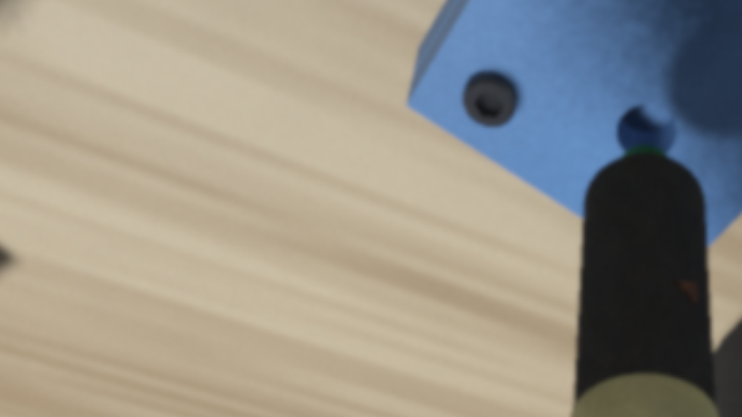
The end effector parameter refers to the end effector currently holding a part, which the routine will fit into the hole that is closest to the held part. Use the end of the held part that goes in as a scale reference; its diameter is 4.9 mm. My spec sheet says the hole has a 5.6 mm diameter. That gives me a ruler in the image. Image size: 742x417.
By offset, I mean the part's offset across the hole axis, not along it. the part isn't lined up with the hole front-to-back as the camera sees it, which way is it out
forward, toward the camera
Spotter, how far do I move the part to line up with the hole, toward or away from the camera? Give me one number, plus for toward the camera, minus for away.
-3.0 mm
